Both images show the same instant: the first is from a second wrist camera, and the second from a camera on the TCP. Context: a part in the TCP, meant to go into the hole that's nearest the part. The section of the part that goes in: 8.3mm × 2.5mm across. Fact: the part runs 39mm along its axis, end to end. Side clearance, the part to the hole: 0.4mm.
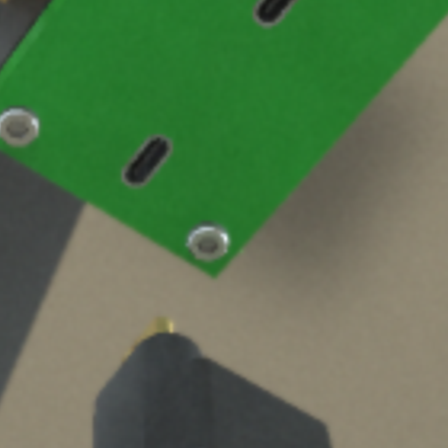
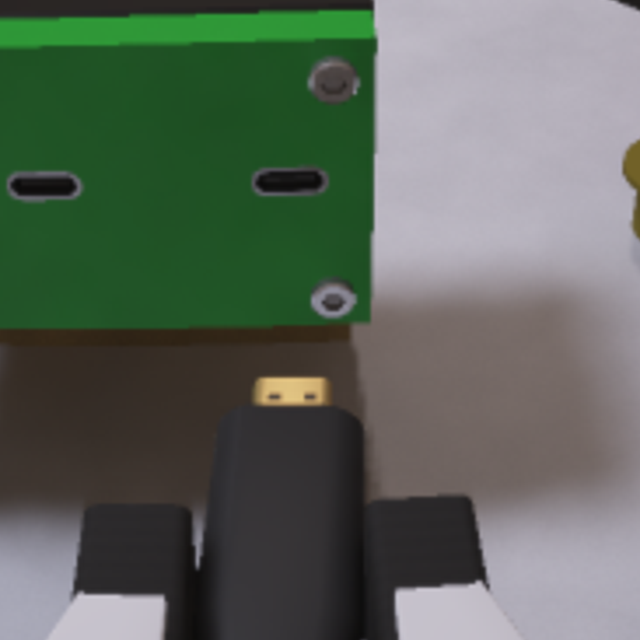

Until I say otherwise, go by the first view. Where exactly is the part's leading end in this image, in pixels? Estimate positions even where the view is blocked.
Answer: [146, 341]
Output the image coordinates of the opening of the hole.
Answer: [146, 161]
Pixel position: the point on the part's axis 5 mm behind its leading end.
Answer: [148, 370]
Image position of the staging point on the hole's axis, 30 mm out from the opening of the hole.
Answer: [144, 290]
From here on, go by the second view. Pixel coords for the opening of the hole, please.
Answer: [289, 181]
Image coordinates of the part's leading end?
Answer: [293, 384]
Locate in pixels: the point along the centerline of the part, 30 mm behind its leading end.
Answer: [279, 607]
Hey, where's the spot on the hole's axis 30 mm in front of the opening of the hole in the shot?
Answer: [297, 325]
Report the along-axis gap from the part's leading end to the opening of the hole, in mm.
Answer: 40.1 mm
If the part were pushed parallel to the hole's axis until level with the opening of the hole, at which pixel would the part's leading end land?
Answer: [284, 181]
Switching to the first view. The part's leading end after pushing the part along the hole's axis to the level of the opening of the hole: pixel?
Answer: [149, 157]
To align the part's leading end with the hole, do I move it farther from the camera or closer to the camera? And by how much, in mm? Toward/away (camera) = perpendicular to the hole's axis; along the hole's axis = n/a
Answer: Farther, 0.6 mm
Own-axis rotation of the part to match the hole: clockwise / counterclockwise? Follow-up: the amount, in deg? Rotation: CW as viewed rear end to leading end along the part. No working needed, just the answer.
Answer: 0°
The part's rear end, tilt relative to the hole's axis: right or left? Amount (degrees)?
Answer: Right, 2°
